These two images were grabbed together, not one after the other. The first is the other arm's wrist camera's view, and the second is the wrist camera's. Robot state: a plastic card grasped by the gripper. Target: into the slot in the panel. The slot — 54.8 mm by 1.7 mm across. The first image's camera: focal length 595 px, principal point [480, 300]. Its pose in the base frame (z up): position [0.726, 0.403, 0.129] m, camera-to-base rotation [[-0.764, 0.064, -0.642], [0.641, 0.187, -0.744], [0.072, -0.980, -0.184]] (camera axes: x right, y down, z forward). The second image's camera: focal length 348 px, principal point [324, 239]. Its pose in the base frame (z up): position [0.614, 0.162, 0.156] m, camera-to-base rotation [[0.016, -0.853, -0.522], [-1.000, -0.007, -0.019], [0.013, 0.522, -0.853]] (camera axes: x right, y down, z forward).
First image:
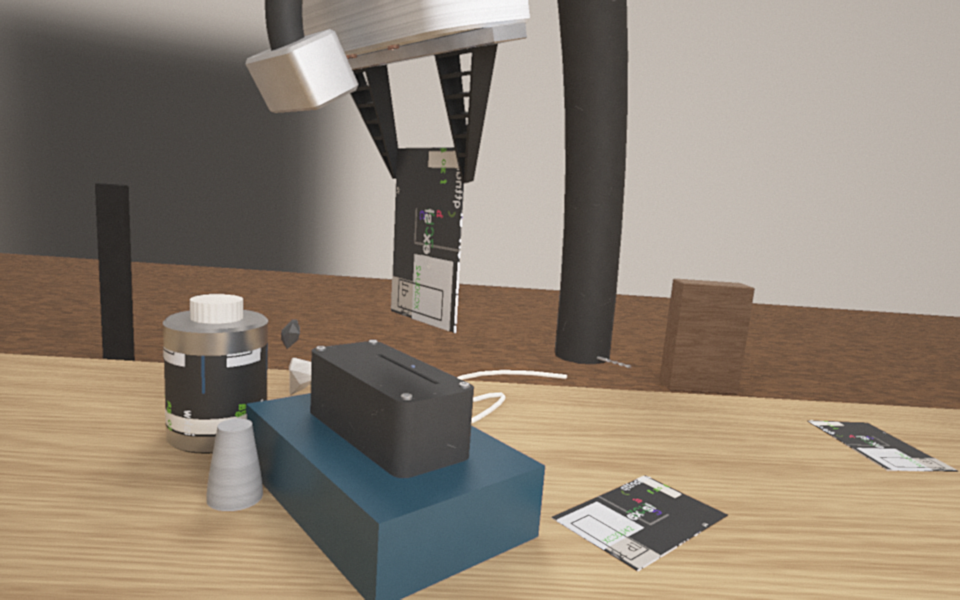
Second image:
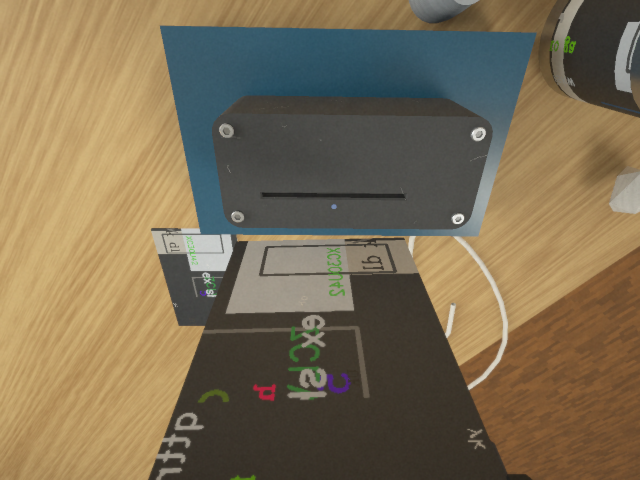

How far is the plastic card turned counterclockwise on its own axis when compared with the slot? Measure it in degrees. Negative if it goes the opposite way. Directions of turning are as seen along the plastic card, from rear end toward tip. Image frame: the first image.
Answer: +2
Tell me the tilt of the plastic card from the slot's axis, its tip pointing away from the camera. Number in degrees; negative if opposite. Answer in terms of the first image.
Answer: 0
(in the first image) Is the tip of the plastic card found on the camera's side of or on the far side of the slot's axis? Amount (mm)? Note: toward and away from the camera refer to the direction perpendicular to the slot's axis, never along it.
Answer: 2 mm to the camera's side
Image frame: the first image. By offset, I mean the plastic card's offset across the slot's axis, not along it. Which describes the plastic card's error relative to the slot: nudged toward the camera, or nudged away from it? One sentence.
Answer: It's nudged toward the camera.
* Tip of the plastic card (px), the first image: [421, 321]
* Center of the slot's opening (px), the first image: [406, 367]
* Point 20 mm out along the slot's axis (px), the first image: [408, 330]
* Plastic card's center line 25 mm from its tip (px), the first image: [423, 272]
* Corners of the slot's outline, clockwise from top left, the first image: [378, 354], [380, 354], [438, 382], [435, 383]
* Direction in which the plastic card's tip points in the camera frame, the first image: [-0.06, 0.98, 0.18]
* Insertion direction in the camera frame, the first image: [-0.07, 0.98, 0.18]
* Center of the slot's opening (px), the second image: [334, 196]
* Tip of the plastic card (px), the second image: [320, 240]
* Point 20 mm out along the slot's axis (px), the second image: [336, 221]
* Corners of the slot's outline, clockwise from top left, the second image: [263, 193], [405, 194], [404, 198], [263, 197]
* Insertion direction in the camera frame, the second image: [-0.01, -0.52, 0.85]
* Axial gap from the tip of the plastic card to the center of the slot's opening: 26 mm
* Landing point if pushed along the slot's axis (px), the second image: [320, 205]
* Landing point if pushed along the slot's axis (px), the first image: [418, 369]
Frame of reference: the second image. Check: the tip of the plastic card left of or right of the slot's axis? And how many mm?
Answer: 6 mm left
